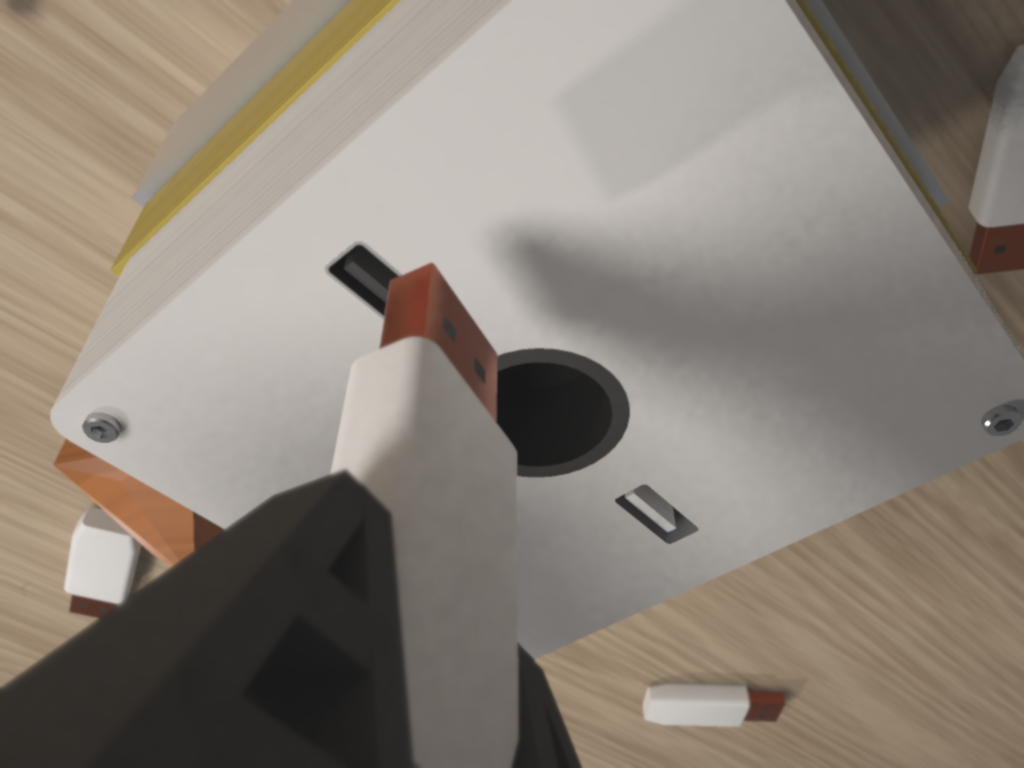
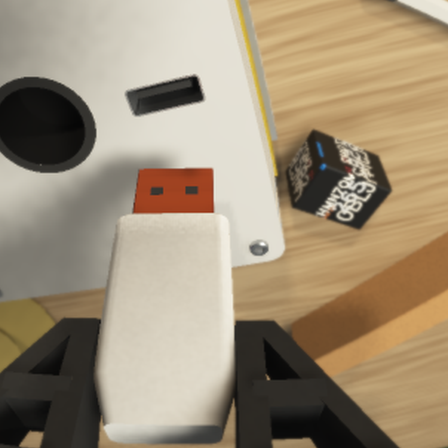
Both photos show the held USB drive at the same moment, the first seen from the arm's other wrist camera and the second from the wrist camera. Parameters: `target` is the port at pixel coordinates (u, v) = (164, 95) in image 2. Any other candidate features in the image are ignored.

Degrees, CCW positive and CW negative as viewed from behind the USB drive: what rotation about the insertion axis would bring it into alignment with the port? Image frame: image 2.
14°
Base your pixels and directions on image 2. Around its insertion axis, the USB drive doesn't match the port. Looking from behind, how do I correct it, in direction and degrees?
Counter-clockwise by 14°
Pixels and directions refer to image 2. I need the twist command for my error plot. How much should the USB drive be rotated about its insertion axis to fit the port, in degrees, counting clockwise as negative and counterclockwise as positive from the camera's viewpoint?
14°
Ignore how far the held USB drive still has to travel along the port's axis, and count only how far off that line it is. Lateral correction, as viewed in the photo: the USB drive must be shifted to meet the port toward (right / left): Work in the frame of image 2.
Left
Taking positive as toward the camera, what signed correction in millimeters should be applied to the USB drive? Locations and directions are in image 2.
+8.5 mm
